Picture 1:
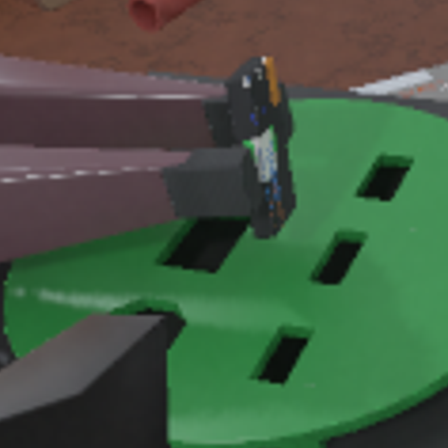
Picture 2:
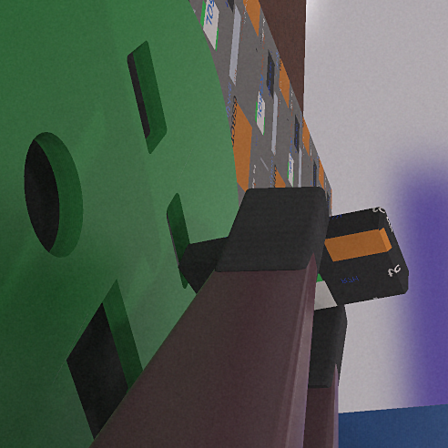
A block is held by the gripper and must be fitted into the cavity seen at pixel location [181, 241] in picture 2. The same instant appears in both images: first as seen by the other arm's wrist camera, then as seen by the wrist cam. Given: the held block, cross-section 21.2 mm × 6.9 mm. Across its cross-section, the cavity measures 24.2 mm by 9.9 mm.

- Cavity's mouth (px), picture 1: (338, 256)
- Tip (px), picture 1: (276, 223)
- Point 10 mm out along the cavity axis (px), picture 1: (334, 228)
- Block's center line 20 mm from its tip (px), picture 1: (264, 157)
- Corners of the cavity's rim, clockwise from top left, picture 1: (338, 228), (369, 232), (339, 286), (306, 281)
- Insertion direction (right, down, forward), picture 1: [0.06, 0.81, 0.58]
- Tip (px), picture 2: (201, 286)
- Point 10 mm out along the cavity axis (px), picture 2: (221, 238)
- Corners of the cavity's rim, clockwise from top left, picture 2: (178, 189), (195, 267), (184, 292), (165, 211)
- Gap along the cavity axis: 9.7 mm
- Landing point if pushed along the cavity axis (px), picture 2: (157, 290)
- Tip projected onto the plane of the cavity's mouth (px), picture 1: (281, 249)
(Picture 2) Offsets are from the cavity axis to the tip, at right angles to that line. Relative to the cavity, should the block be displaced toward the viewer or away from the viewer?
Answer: Away from the viewer
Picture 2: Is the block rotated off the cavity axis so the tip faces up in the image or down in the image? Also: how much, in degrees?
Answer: 6° down
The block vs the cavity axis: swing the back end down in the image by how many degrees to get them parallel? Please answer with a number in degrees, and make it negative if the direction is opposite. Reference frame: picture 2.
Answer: 6
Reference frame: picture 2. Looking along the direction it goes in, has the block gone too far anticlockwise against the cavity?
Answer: Yes
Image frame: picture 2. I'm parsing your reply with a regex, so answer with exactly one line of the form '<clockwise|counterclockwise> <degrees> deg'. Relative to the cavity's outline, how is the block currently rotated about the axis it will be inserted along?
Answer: counterclockwise 9 deg
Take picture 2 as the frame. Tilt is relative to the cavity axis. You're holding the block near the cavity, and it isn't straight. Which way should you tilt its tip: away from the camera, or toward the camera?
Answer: toward
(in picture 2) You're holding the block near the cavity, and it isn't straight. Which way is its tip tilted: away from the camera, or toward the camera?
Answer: away
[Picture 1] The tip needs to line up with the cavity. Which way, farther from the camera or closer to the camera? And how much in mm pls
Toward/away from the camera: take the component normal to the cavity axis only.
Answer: 8.0 mm closer
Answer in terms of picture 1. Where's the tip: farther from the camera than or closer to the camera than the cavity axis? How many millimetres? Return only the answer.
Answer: 8.0 mm farther
